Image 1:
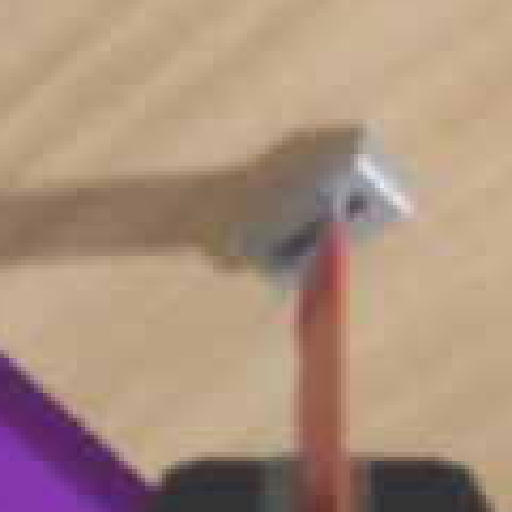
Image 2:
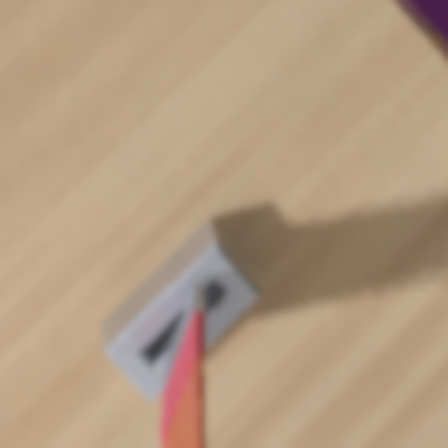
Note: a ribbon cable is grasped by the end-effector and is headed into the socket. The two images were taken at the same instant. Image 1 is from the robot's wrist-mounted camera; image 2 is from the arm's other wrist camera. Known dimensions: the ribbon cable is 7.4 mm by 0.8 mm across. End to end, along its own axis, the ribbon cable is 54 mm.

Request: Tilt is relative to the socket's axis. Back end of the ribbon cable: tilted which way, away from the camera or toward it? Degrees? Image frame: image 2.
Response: Away from the camera, 3°
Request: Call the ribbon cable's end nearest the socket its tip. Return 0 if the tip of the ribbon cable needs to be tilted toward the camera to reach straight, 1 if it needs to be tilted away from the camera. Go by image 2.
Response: 1
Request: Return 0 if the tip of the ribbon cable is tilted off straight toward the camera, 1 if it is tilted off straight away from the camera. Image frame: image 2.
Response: 0
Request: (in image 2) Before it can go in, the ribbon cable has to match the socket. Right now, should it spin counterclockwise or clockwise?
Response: clockwise
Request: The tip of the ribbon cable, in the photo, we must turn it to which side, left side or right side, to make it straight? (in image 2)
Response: left
